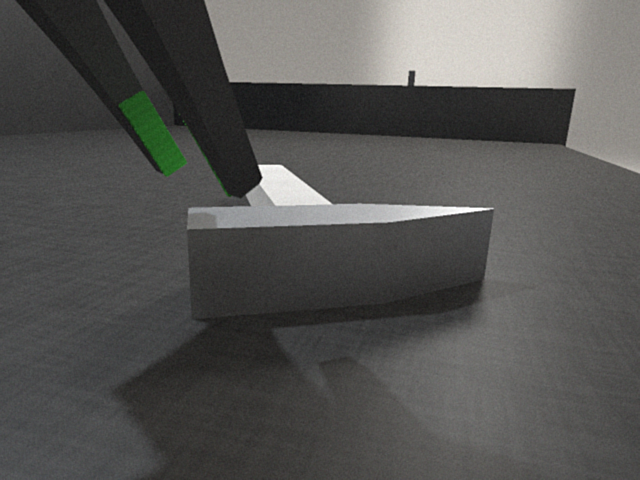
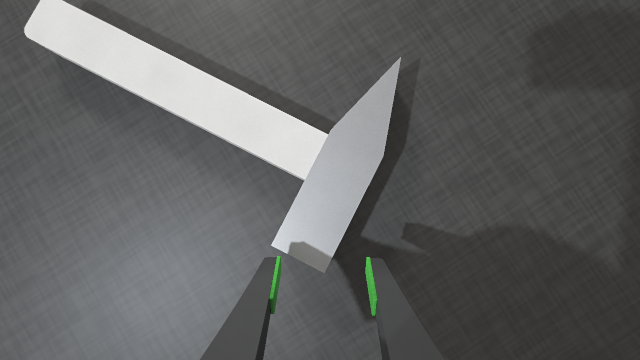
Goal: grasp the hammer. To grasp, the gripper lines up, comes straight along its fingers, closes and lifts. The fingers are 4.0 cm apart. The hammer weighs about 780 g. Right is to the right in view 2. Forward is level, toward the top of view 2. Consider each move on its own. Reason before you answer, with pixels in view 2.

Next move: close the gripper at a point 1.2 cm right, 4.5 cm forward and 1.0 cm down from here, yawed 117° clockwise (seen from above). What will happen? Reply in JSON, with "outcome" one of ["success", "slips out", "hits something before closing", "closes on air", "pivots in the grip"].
Open fingertips: [329, 205] and [365, 135]
Their height above the table: 3.7 cm
Way in: clear.
Between the pads: nothing. They close 0.4 cm short of it.
Answer: {"outcome": "closes on air"}

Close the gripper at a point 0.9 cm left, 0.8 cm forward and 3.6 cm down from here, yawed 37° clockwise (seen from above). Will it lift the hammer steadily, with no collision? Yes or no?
Open fingertips: [280, 217] and [335, 260]
Their height above the table: 1.0 cm
Way in: clear.
The fingers overlap it by 2.4 cm from their tips.
Width at the pads: 3.2 cm
Once gripped, the pads press on it about 5° from head-on.
Weight: about 780 g
Center of mass: [324, 169]
That's more twist than the pads can resist.
Answer: No
